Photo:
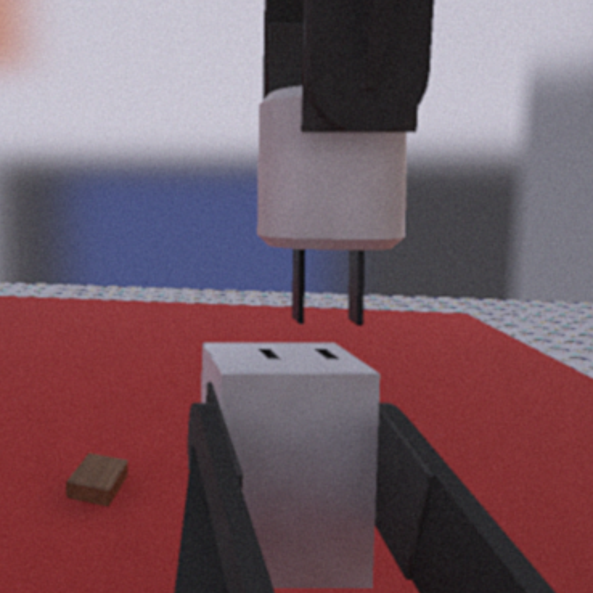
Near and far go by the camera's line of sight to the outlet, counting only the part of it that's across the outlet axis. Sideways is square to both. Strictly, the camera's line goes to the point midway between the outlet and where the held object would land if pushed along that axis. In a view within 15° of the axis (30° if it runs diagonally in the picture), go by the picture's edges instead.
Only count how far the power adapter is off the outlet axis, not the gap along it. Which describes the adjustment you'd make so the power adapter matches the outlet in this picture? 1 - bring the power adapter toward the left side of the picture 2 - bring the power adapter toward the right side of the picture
1
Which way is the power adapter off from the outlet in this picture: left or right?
right
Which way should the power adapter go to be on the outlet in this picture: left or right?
left
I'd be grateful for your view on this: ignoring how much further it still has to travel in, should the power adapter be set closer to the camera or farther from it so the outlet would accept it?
closer
